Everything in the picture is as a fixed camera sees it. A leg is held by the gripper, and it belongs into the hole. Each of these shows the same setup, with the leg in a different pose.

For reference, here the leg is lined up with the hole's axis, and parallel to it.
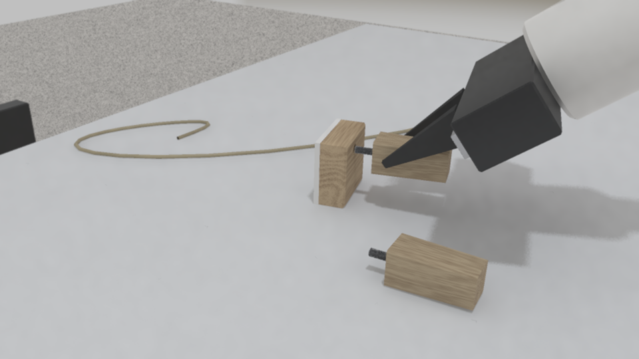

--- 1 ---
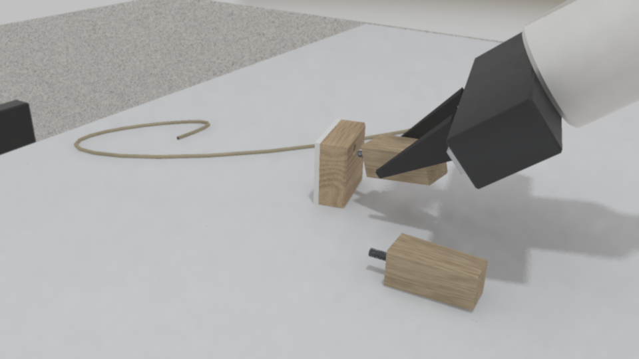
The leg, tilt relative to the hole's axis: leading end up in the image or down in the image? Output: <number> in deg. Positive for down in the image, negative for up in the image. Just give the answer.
0
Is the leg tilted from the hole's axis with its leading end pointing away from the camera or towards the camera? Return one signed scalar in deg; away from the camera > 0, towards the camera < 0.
+29
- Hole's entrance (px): (354, 149)
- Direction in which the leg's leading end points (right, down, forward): [-0.70, -0.13, 0.71]
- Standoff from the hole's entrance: 3.7 mm

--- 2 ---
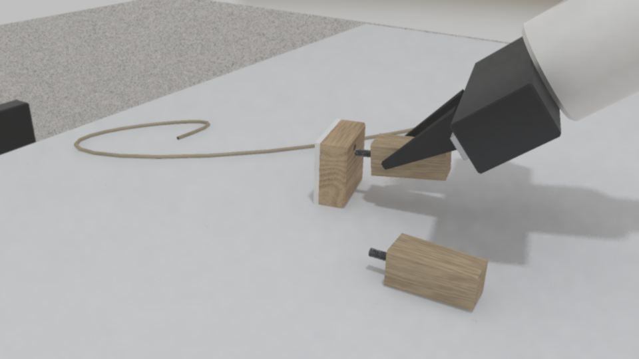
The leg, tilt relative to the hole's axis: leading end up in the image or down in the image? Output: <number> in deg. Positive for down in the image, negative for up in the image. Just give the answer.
+3
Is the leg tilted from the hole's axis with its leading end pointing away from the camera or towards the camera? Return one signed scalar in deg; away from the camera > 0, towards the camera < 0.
+5
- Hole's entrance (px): (354, 149)
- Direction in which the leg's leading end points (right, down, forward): [-0.93, -0.10, 0.35]
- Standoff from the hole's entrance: 0.4 mm

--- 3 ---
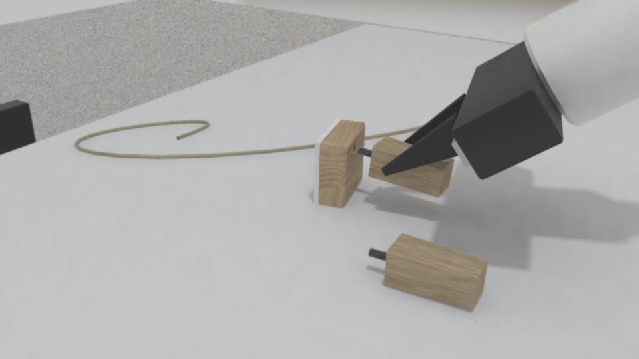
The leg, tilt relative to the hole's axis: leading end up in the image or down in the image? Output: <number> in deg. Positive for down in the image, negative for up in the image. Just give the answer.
-9
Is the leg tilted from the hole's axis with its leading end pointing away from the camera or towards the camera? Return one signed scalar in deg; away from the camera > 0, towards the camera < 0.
+10
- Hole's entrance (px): (354, 149)
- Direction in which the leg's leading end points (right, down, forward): [-0.85, -0.31, 0.42]
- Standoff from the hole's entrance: 2.9 mm

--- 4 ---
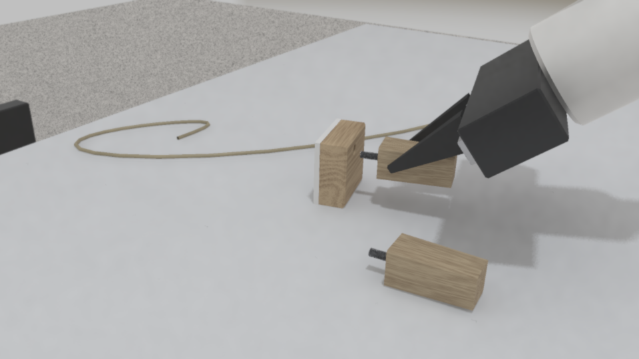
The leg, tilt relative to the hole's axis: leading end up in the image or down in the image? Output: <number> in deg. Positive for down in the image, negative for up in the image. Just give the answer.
0
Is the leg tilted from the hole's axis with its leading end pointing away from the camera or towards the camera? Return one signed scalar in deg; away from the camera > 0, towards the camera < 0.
0
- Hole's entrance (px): (354, 149)
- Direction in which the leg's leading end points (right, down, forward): [-0.95, -0.15, 0.27]
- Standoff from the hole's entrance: 5.0 mm

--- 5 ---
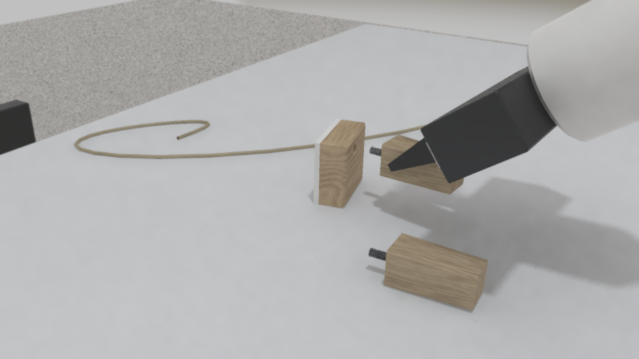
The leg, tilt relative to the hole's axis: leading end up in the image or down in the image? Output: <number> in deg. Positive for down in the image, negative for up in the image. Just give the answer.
-7
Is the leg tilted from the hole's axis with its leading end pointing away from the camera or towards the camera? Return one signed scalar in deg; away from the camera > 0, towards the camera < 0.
+17
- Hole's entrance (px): (354, 149)
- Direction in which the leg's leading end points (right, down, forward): [-0.81, -0.27, 0.52]
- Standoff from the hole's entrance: 13.1 mm

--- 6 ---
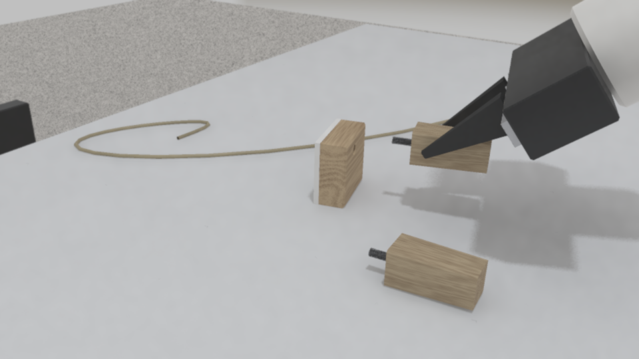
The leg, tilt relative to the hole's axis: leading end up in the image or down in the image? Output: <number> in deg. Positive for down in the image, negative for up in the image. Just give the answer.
0
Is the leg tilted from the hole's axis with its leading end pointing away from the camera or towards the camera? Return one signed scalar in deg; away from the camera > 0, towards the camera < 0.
0
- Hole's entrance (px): (354, 149)
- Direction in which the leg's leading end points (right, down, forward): [-0.95, -0.15, 0.26]
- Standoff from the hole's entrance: 28.2 mm

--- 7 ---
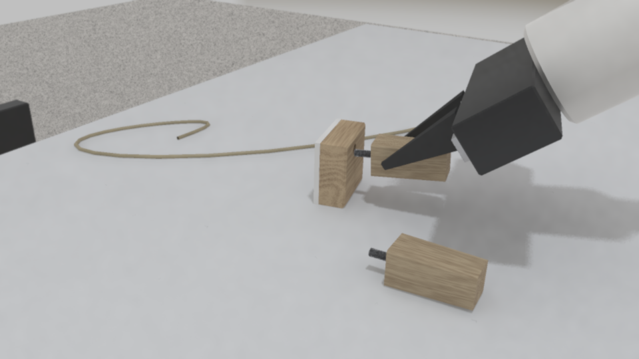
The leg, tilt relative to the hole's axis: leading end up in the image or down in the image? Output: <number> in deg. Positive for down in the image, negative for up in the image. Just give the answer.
+3
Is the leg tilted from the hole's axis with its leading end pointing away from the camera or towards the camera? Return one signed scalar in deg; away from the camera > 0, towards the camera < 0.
+2
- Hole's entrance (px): (354, 149)
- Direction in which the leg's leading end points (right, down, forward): [-0.94, -0.11, 0.31]
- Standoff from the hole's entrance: 0.3 mm
